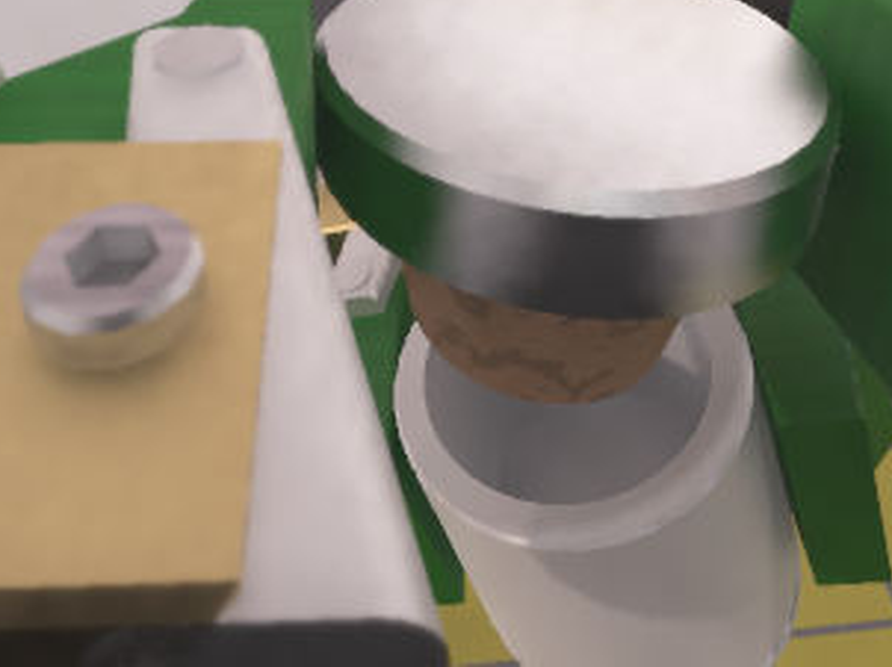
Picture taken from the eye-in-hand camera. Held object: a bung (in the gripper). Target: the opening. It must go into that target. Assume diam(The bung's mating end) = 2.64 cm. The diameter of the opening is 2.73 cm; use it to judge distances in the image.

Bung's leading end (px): [533, 293]
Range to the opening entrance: 8.8 cm
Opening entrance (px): [558, 357]
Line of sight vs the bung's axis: 46.3°
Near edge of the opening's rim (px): [612, 496]
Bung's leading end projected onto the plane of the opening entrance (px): [570, 389]
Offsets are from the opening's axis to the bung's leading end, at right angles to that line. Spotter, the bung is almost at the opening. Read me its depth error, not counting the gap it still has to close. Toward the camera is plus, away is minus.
+3.5 mm
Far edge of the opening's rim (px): [520, 257]
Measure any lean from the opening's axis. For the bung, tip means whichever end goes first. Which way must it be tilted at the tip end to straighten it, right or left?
right
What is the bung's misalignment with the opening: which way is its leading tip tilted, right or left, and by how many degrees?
Left, 20.4 degrees
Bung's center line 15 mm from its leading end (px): [549, 147]
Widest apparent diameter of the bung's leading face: 263 px
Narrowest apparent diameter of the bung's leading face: 184 px
